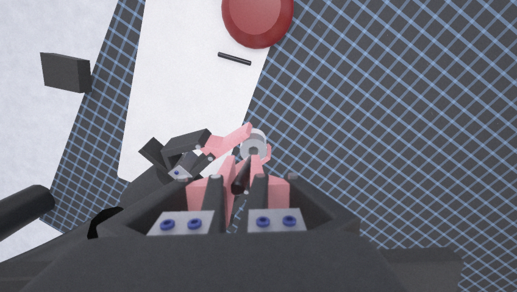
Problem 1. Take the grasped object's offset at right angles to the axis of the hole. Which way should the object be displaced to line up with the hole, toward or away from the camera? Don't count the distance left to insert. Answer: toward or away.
away
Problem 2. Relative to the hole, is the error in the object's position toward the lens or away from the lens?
Toward the lens
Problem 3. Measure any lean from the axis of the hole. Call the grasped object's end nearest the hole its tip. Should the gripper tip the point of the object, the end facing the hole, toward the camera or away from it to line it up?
Toward the camera
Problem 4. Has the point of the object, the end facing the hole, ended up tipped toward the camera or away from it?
Away from it
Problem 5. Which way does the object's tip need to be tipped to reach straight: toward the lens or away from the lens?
Toward the lens, by 13°.
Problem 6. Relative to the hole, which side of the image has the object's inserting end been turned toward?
Right
